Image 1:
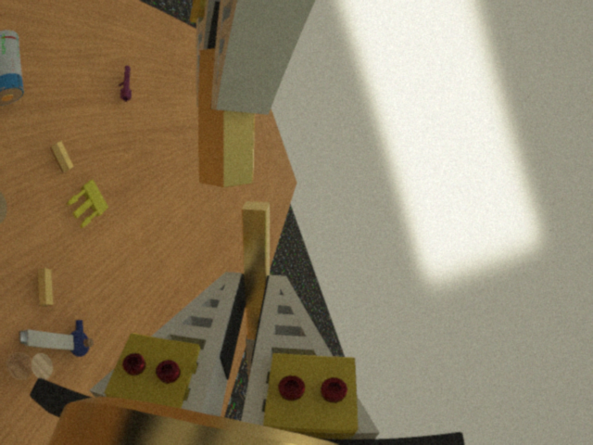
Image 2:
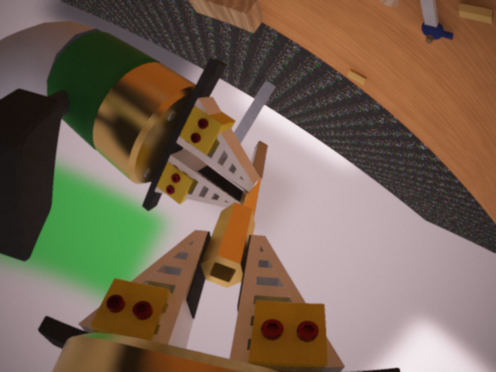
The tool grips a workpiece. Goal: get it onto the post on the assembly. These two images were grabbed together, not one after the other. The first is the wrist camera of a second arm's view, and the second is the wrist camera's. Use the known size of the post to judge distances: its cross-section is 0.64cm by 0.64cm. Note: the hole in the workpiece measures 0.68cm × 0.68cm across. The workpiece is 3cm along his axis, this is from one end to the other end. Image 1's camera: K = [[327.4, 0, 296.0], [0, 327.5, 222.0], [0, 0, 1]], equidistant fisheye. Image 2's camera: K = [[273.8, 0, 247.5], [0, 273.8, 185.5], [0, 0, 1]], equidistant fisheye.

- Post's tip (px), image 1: [256, 205]
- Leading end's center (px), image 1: [227, 179]
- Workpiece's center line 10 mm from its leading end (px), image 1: [227, 137]
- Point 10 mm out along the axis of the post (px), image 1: [255, 166]
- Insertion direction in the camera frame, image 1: [-0.03, 0.93, 0.37]
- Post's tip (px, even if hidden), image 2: [243, 222]
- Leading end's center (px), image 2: [238, 217]
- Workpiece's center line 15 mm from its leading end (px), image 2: [231, 241]
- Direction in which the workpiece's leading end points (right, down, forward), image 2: [0.13, -0.47, 0.87]
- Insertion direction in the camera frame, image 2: [0.12, -0.45, 0.88]
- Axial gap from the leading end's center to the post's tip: 7.7 mm
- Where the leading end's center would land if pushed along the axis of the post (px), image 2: [241, 206]
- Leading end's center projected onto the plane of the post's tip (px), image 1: [228, 210]
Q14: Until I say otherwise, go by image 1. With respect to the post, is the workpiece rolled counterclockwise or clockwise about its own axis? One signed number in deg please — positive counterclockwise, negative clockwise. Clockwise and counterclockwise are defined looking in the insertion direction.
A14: 9
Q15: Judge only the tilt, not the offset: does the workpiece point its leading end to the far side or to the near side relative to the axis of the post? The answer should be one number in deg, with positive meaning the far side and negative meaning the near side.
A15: 1
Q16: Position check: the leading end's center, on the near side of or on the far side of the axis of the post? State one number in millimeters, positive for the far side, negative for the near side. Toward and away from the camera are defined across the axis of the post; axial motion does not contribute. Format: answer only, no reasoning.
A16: -3.2
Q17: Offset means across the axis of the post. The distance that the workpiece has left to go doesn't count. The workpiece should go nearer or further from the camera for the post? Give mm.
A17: Further, 3.2 mm.
